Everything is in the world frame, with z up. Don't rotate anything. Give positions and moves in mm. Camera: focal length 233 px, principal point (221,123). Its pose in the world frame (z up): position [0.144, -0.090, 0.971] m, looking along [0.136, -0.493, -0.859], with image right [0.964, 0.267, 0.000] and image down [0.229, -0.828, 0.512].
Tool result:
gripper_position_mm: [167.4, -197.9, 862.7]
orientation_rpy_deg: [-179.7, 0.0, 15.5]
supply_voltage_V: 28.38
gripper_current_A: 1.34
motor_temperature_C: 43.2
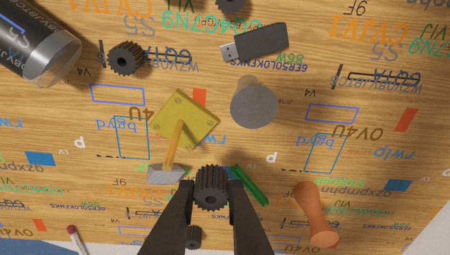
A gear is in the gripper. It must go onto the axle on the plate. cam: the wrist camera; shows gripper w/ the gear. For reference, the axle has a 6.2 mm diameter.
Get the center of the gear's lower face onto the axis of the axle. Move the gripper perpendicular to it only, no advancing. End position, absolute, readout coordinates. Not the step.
[137.1, -199.6, 862.7]
